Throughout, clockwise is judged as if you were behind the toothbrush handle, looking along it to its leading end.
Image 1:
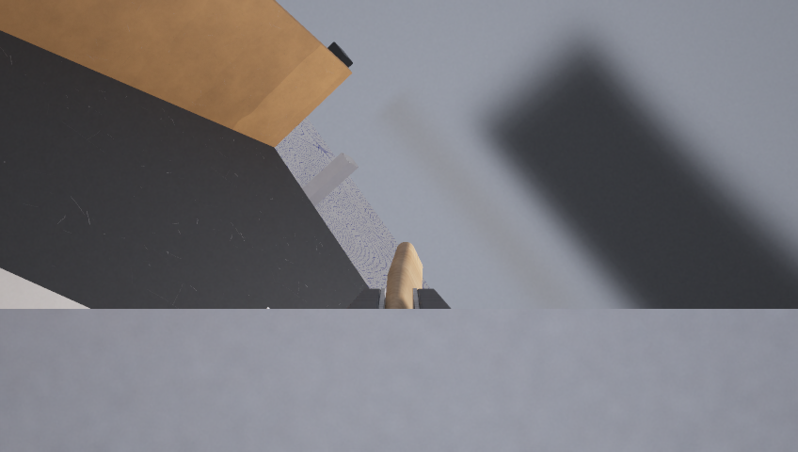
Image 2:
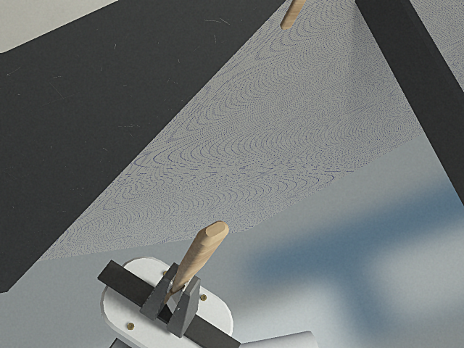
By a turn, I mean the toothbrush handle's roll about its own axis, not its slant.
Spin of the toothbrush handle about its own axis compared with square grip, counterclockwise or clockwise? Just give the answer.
Counterclockwise
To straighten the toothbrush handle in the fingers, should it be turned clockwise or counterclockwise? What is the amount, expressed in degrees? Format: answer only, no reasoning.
Clockwise, 25 degrees
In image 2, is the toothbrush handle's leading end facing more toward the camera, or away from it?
Toward
